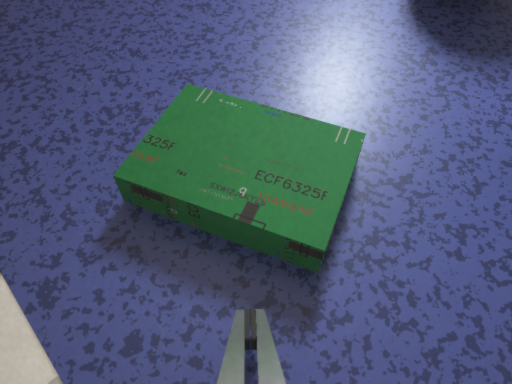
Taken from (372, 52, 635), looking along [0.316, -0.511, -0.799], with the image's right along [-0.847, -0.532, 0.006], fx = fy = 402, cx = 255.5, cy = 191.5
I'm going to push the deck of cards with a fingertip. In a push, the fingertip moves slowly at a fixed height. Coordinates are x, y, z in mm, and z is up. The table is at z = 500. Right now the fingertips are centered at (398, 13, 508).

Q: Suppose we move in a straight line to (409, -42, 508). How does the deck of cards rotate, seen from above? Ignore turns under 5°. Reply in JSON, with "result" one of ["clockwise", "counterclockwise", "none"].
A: {"result": "counterclockwise"}
